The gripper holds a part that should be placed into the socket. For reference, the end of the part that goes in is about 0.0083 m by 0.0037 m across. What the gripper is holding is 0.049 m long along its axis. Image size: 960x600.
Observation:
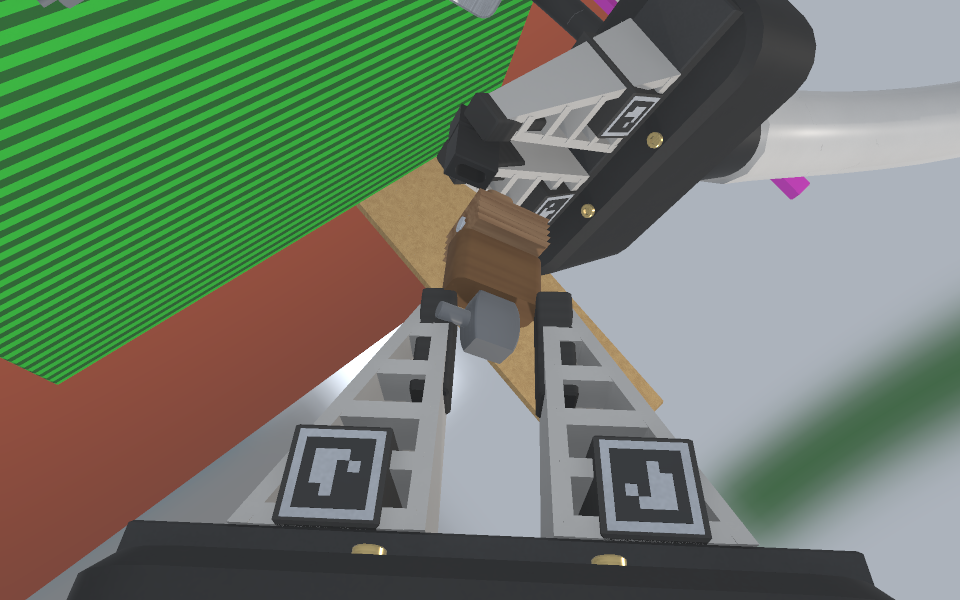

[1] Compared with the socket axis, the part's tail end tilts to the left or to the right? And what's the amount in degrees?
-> Left, 1°
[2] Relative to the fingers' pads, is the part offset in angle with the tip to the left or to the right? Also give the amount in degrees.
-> Right, 1°
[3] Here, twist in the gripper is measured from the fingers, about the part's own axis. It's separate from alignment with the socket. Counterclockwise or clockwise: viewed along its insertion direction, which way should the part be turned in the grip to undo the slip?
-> It should be turned counterclockwise in the grip.
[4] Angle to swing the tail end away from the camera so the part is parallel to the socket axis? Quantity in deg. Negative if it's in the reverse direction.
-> 0
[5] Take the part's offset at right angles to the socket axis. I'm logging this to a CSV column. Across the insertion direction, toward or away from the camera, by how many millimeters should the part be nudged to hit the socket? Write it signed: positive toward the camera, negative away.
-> 6.1
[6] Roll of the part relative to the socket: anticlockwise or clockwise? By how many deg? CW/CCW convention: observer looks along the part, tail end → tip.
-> Clockwise, 1°
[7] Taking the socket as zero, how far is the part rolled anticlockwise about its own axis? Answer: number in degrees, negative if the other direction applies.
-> -1
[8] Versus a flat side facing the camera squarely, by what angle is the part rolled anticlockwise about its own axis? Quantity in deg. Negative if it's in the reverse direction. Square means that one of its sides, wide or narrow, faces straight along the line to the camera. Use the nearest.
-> -26
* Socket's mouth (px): (470, 173)
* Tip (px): (498, 197)
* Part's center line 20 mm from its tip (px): (495, 251)
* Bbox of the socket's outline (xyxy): [454, 164, 485, 182]
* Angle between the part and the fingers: 2°
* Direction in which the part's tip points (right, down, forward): [0.07, -0.78, 0.63]
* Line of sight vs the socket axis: 39°
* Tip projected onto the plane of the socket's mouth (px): (498, 193)
